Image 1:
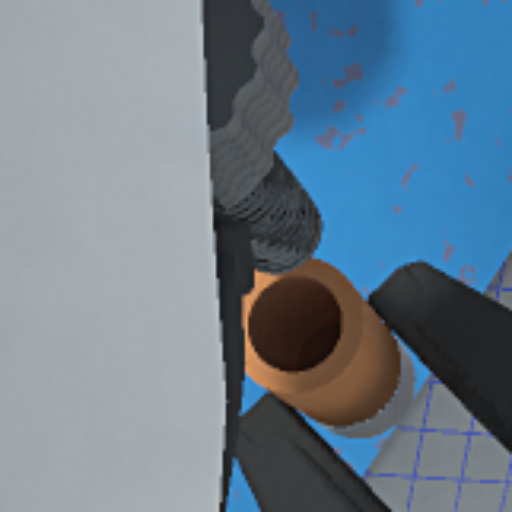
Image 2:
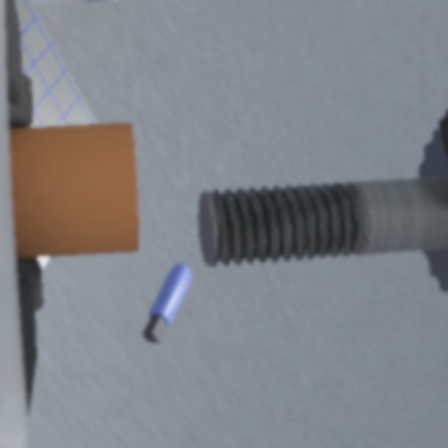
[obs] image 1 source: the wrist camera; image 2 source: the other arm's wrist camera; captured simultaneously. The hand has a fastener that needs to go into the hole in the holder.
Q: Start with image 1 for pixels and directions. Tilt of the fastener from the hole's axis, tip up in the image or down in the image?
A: Down
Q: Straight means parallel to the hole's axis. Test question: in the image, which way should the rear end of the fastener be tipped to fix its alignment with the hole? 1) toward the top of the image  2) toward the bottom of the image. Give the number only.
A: 2
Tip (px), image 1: x=279, y=231
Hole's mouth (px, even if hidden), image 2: x=134, y=186
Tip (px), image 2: x=204, y=228
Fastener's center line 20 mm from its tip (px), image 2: x=355, y=218
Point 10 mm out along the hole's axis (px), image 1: x=271, y=302
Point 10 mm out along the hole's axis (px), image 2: x=217, y=182
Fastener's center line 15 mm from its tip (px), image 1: x=233, y=180
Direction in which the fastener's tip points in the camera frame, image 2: [-0.97, 0.06, -0.23]
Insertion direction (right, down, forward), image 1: [0.06, 0.37, 0.93]
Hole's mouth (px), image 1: x=294, y=323
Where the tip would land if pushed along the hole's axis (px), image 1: x=298, y=253
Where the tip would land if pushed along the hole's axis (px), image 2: x=135, y=232
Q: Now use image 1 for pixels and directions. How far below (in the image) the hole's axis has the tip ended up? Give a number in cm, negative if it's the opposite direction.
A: -0.80
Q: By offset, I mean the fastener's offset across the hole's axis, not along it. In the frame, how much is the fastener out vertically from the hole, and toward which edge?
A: 8.0 mm, toward the top edge
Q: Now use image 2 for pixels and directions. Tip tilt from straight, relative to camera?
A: 4° toward the camera.
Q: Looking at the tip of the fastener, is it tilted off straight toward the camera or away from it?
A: Toward
